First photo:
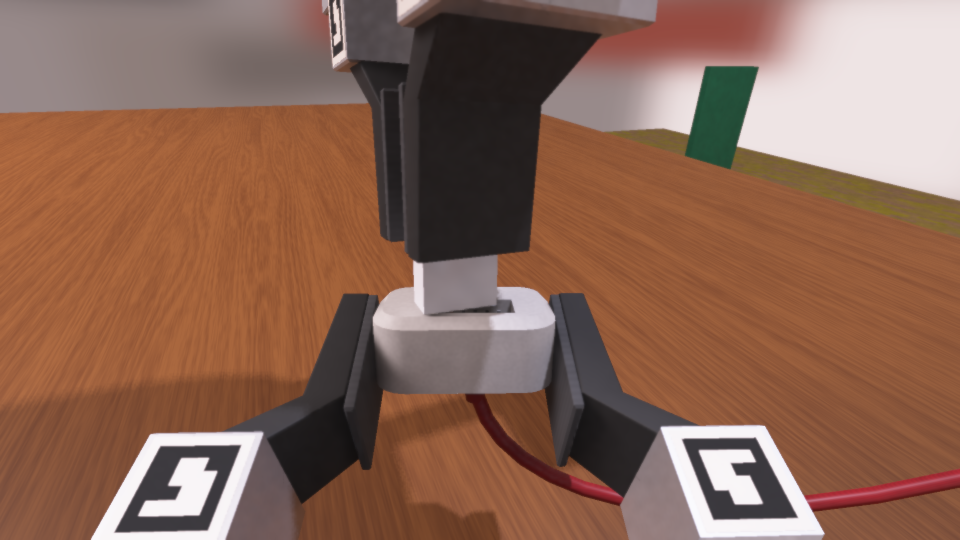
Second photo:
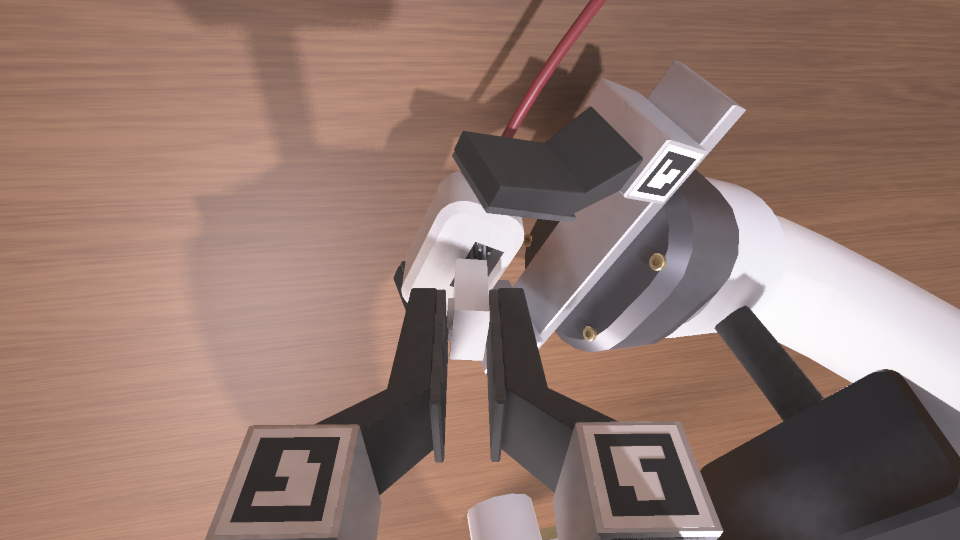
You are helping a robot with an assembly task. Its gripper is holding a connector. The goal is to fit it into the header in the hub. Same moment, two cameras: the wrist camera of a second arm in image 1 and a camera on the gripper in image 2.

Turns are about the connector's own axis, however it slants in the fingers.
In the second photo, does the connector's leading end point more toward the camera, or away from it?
Away
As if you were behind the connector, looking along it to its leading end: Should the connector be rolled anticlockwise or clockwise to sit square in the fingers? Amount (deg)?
Anticlockwise, 5°
